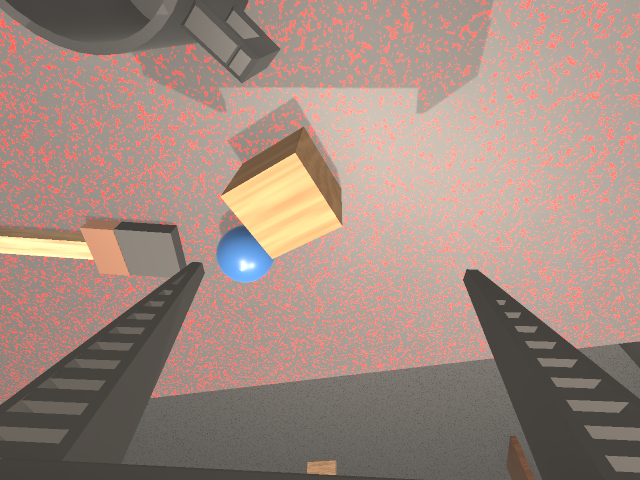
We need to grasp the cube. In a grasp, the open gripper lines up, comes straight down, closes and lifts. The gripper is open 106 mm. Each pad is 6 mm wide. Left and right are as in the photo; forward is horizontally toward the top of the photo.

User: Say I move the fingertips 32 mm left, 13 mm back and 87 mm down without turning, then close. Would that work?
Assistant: Yes

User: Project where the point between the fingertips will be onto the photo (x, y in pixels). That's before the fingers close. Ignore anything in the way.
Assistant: [285, 199]

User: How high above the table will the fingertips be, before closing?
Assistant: 27 mm

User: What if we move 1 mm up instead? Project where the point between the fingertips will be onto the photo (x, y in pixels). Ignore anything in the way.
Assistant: [331, 272]

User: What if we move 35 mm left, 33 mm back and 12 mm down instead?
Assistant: [260, 303]

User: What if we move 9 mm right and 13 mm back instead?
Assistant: [352, 295]

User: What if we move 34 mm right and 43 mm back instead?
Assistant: [400, 342]

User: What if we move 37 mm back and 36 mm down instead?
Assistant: [331, 281]

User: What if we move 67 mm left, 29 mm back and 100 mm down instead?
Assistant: [241, 211]

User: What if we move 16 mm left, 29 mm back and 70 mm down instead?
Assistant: [307, 235]

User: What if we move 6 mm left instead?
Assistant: [317, 270]
